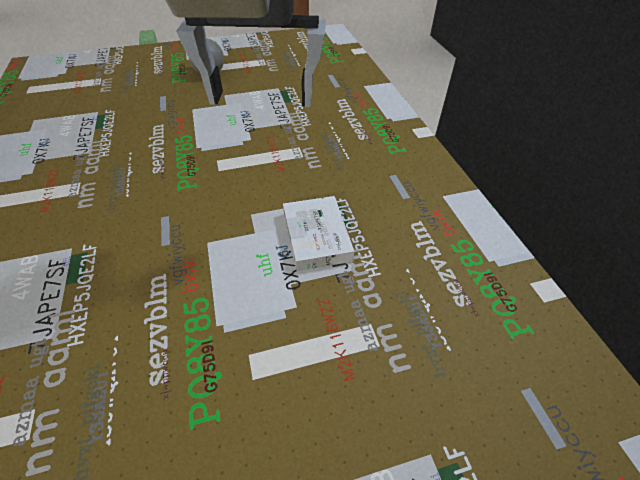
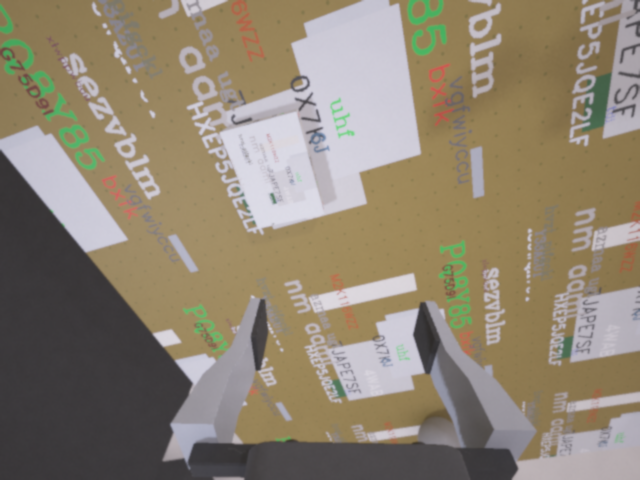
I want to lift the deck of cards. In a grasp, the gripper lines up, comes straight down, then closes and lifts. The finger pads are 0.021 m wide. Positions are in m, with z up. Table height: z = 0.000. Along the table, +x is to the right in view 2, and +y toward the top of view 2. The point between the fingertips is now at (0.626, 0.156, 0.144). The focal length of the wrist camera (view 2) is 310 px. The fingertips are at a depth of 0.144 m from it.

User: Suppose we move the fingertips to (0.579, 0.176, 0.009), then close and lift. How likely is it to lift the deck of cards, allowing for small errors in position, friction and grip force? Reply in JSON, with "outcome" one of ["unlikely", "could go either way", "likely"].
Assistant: {"outcome": "could go either way"}
